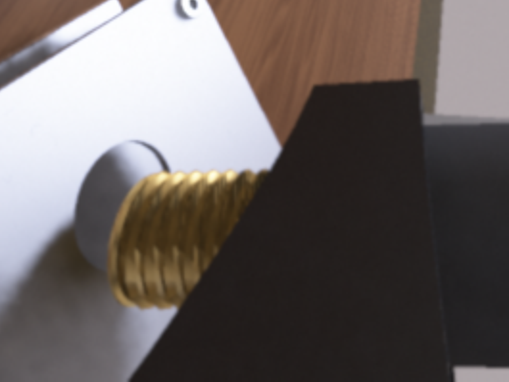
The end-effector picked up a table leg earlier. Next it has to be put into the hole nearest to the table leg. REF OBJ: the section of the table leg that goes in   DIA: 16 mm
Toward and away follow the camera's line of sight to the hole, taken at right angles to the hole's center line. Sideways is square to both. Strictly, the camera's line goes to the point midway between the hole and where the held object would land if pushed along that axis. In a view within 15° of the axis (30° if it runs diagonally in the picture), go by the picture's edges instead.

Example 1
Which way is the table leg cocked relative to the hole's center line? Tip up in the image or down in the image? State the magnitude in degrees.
Up, 5 degrees

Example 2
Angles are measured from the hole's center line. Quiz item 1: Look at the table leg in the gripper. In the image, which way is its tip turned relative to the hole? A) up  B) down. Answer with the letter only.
A

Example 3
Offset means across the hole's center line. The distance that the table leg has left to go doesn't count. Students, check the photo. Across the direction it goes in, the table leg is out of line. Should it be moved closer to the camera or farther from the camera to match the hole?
Farther

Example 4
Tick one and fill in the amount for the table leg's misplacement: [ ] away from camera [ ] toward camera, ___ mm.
Toward camera, 1 mm

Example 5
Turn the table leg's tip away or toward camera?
away

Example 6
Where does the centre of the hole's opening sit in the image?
(128, 201)

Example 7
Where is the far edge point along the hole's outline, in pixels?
(173, 197)

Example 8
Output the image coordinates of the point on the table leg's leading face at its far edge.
(171, 229)

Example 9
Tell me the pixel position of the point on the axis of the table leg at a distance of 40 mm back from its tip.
(438, 232)

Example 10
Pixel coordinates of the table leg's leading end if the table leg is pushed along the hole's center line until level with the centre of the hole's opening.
(116, 239)
